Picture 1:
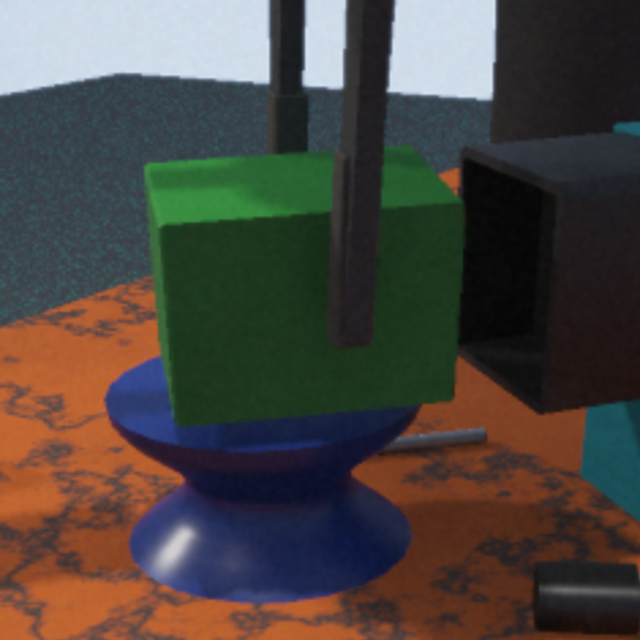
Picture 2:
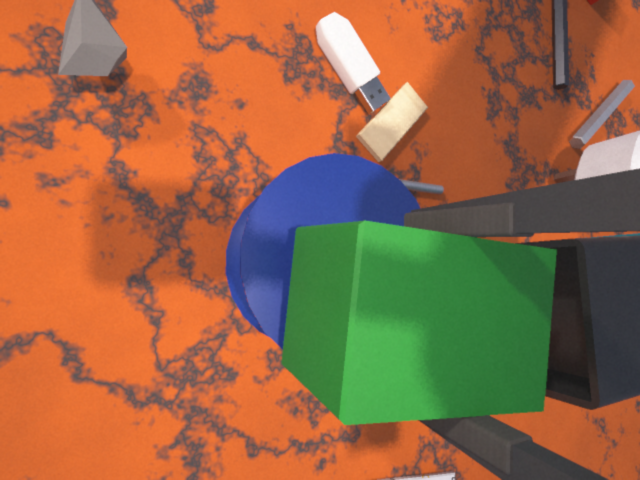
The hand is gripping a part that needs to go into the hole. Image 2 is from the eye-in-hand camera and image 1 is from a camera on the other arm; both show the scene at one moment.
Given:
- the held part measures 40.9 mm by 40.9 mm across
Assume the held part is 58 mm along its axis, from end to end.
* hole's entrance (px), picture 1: (501, 278)
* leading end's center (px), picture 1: (434, 270)
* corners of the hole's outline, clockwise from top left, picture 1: (463, 156), (557, 195), (541, 405), (456, 344)
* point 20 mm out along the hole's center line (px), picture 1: (413, 288)
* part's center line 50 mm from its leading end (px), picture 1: (197, 290)
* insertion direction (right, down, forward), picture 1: [0.95, -0.18, 0.24]
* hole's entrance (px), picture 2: (518, 316)
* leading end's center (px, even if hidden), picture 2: (490, 316)
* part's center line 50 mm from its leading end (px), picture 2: (341, 307)
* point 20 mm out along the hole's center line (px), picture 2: (470, 323)
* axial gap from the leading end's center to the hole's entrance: 15 mm
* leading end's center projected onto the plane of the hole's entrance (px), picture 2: (525, 311)
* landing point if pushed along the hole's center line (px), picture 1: (498, 263)
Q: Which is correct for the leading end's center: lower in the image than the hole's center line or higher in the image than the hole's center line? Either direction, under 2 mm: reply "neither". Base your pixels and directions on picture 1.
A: higher
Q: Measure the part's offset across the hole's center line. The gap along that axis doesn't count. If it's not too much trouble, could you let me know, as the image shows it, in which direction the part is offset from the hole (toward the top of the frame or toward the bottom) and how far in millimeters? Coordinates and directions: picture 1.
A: Toward the top of the frame, 3 mm
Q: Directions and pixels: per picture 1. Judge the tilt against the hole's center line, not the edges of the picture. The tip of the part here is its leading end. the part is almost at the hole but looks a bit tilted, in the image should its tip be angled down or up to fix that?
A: its tip should be angled up.
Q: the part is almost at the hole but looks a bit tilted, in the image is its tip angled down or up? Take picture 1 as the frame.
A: its tip is angled down.
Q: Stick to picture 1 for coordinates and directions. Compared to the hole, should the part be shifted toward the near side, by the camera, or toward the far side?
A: Toward the near side, 1 mm.
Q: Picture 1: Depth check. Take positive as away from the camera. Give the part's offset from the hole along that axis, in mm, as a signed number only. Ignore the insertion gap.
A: +1
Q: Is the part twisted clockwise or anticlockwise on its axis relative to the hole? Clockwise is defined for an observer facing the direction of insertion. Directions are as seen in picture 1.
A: clockwise
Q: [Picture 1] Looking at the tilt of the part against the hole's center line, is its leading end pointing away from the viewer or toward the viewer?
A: toward
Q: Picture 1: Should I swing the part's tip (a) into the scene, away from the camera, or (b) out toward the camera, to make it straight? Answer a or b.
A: a
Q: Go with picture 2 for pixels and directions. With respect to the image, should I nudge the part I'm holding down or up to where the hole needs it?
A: down
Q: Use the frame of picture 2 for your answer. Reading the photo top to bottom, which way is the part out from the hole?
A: Toward the top
